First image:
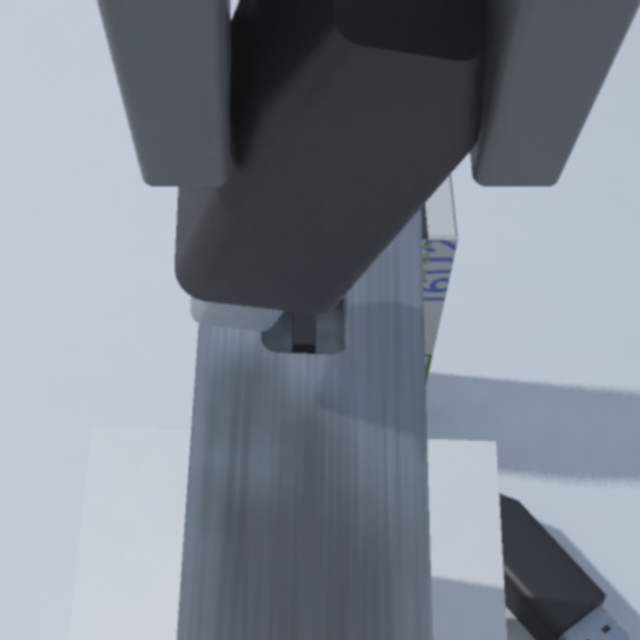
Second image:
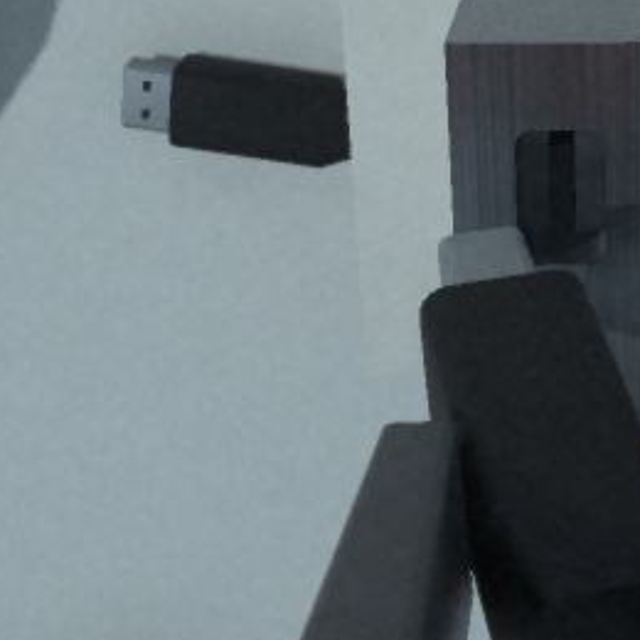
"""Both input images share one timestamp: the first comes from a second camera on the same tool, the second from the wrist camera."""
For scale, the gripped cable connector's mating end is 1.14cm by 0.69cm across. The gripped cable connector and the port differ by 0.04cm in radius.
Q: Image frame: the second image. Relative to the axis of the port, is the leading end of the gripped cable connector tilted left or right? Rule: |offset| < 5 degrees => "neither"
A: left
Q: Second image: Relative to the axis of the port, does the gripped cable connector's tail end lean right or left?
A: right
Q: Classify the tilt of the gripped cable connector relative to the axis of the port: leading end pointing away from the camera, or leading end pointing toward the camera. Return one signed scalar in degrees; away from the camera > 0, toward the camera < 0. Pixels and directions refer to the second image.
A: -11
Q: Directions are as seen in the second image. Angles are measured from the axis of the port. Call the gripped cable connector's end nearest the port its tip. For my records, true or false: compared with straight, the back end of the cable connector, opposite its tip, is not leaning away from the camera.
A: False
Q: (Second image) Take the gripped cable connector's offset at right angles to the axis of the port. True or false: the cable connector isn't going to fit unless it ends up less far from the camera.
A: True
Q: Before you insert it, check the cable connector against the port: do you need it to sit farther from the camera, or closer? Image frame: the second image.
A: Closer
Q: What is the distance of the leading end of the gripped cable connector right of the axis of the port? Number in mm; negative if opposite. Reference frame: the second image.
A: -5.4
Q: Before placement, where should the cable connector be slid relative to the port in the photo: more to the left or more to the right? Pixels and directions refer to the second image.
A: It should be slid more to the right.
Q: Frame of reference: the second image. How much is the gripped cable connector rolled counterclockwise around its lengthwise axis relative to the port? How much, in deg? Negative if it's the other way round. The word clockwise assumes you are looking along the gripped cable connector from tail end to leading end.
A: 2
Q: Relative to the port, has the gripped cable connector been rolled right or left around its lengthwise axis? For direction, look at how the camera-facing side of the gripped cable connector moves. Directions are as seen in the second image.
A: left
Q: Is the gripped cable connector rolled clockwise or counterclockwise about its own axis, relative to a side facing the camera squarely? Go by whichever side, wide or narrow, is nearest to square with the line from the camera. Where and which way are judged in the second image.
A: clockwise
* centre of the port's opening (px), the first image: (305, 296)
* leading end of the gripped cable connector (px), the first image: (233, 262)
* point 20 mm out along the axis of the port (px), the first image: (315, 147)
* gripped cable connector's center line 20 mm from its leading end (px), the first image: (300, 153)
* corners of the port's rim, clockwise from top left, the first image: (265, 239), (349, 242), (348, 355), (260, 352)
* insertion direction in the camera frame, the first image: [0.00, 0.49, 0.87]
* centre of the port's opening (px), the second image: (560, 198)
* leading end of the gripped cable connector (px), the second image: (483, 288)
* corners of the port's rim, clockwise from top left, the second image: (513, 130), (605, 129), (606, 264), (518, 265)
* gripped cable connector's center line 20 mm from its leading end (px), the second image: (535, 438)
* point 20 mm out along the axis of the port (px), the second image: (553, 283)
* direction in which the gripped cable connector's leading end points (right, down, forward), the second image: [-0.25, -0.60, 0.76]
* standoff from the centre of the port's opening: 10.4 mm
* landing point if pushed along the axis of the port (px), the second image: (491, 244)
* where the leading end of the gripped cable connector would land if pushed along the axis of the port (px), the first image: (235, 332)
